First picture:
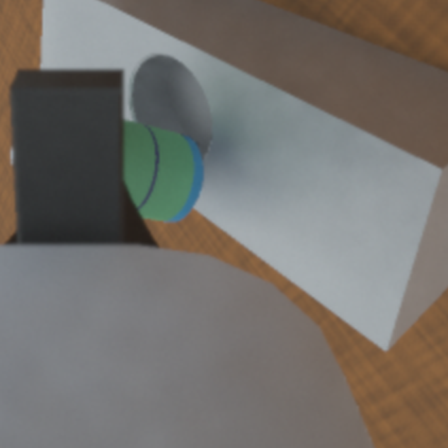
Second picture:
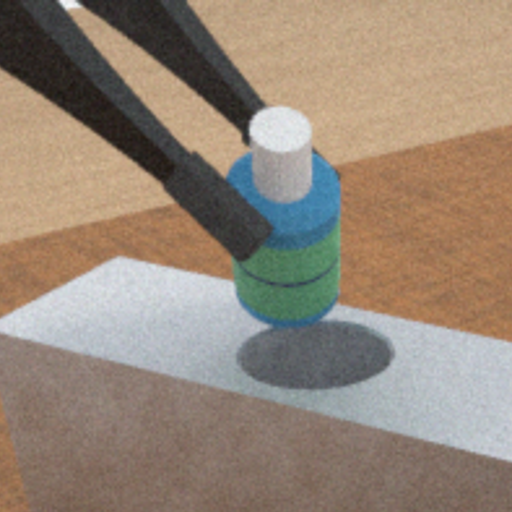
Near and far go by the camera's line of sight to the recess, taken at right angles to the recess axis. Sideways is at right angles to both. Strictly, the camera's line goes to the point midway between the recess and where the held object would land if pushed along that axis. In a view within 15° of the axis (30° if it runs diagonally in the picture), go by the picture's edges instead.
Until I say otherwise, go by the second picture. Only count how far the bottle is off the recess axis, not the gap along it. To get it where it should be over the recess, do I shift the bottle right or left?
right
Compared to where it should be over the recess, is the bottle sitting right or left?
left
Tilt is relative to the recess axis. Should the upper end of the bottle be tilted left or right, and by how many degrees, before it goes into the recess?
Left, 2 degrees
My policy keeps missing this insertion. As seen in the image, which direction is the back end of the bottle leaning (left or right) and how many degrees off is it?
Right, 2 degrees
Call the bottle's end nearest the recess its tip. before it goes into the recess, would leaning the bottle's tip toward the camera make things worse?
no
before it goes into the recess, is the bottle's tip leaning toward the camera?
no
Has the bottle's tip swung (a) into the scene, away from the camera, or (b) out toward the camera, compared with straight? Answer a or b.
a
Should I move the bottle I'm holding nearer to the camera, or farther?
I should move it nearer.
